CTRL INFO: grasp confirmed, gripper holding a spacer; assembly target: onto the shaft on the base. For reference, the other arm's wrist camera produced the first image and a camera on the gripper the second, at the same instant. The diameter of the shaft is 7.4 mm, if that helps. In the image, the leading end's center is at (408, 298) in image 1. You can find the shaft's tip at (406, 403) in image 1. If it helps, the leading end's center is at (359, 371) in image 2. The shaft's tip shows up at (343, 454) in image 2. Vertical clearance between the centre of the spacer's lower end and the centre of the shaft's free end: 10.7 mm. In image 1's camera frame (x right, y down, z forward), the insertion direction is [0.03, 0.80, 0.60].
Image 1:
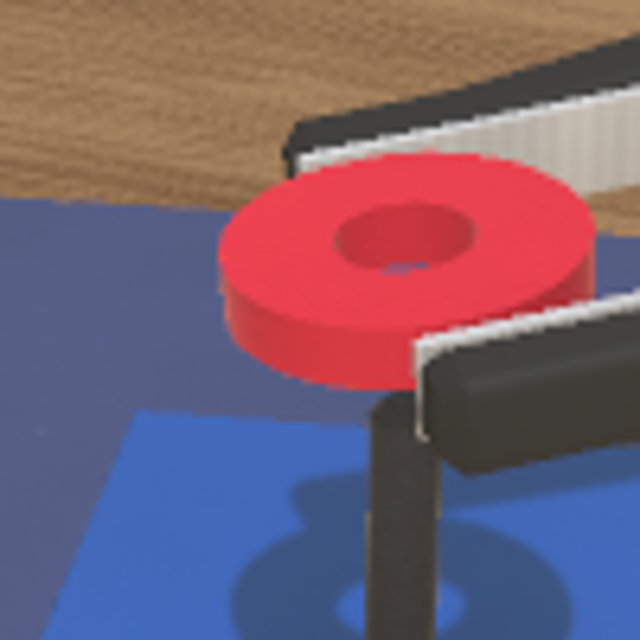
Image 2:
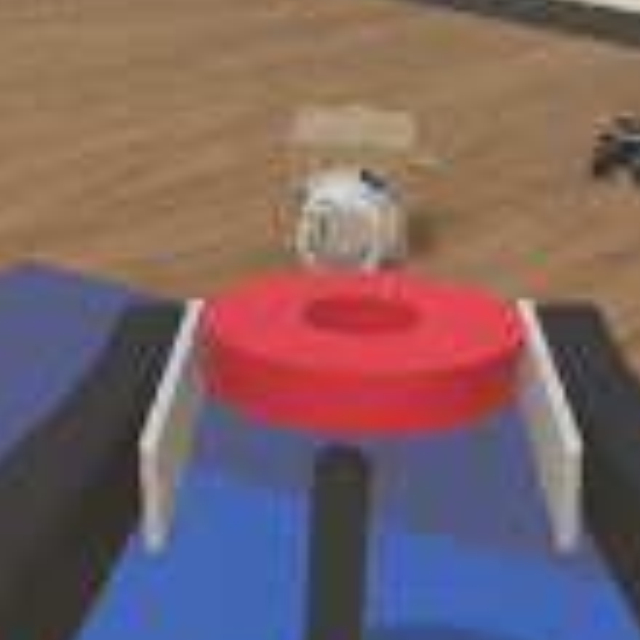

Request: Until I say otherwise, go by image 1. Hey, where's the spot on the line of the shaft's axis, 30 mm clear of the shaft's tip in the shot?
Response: (414, 114)
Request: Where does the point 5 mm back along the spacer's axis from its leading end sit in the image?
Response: (405, 251)
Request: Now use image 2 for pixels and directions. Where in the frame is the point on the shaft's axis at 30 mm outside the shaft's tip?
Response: (356, 203)
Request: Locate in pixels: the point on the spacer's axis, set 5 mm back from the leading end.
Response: (361, 329)
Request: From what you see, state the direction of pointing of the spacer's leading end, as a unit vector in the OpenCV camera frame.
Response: [-0.05, 0.99, 0.15]
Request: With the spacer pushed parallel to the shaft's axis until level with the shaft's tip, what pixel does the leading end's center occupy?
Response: (354, 456)
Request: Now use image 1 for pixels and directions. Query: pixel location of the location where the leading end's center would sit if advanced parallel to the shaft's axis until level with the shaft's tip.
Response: (405, 396)
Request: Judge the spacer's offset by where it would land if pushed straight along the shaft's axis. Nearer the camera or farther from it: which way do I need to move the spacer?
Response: Nearer the camera.
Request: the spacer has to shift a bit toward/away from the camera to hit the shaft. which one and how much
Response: toward, 1.3 mm
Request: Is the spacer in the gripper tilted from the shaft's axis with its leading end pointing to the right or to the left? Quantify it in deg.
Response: Right, 4°
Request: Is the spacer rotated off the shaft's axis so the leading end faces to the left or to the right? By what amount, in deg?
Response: Right, 4°
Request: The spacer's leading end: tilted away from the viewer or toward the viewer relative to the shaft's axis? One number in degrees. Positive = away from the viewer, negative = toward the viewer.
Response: 2
